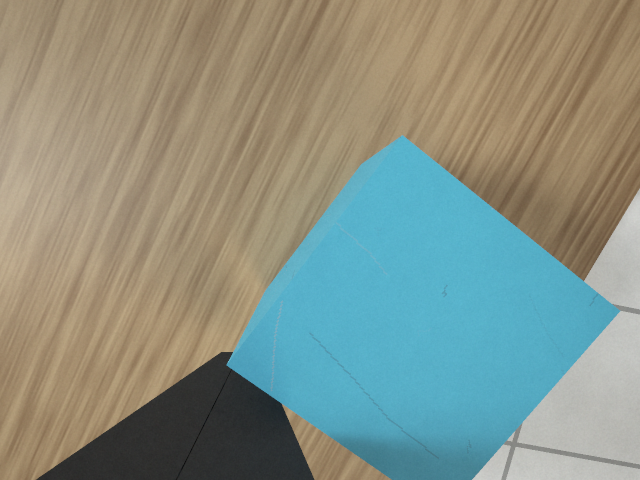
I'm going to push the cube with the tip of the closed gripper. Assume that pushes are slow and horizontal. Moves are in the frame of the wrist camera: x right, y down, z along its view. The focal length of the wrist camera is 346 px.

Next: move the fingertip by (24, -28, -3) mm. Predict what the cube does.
It slides, and turns clockwise by about 25° (seen from above).

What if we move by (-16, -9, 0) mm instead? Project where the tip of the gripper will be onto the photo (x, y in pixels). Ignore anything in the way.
(179, 334)
